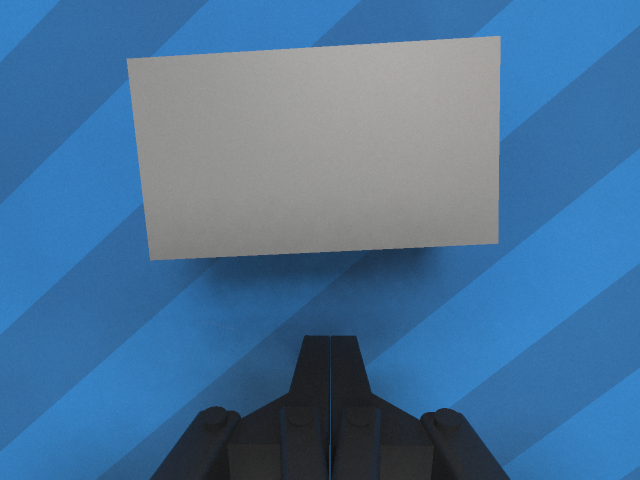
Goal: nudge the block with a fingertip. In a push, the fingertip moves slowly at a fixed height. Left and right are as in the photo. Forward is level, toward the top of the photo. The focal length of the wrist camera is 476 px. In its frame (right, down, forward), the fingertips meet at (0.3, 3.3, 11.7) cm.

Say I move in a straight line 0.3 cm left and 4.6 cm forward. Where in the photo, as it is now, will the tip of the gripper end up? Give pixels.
(319, 185)

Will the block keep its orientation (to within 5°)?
Yes.

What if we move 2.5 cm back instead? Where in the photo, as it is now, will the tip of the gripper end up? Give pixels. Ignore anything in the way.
(329, 467)

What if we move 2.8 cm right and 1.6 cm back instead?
(441, 438)

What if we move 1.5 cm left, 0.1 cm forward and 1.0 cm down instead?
(275, 353)

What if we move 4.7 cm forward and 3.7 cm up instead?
(331, 197)

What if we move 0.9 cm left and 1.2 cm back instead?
(292, 419)
